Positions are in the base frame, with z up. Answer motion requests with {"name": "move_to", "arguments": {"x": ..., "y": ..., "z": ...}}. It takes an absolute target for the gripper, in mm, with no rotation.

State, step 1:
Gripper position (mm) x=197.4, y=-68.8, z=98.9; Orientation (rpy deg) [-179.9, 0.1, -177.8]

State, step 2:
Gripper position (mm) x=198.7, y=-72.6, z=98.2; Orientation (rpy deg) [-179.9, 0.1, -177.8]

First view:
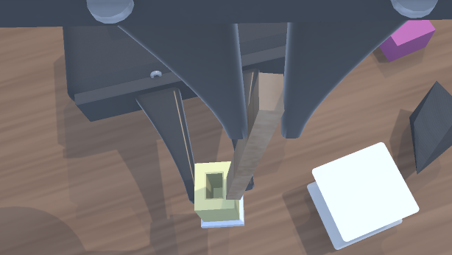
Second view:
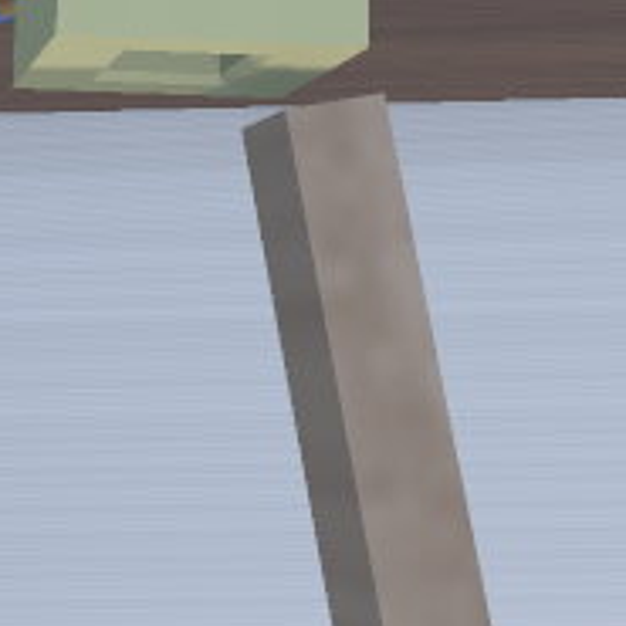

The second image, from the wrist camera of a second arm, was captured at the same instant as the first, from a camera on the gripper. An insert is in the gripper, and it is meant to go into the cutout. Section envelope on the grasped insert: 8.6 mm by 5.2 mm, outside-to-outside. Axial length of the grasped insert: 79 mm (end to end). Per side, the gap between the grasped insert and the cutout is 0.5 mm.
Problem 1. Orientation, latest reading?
[-179.9, 0.1, -177.8]
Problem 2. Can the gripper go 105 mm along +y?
{"name": "move_to", "arguments": {"x": 198.7, "y": 32.4, "z": 98.2}}
